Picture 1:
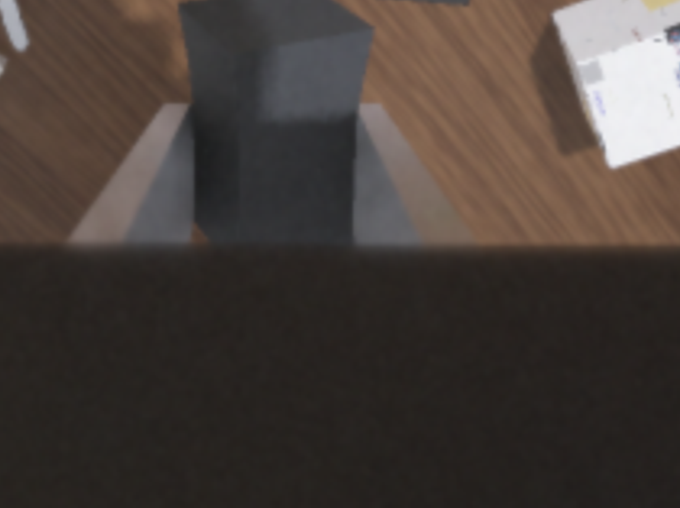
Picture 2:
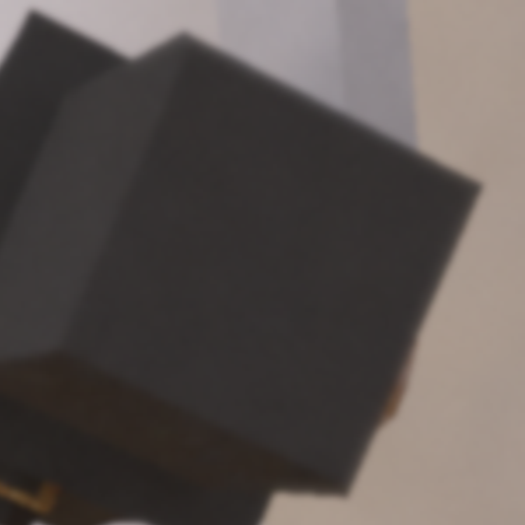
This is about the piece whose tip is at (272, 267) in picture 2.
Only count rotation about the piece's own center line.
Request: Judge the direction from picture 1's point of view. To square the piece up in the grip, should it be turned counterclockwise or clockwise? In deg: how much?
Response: 25° clockwise
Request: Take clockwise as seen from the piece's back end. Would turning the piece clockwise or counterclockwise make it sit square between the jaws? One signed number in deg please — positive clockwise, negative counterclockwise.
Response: 25
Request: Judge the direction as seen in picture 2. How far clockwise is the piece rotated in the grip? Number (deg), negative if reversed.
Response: 25
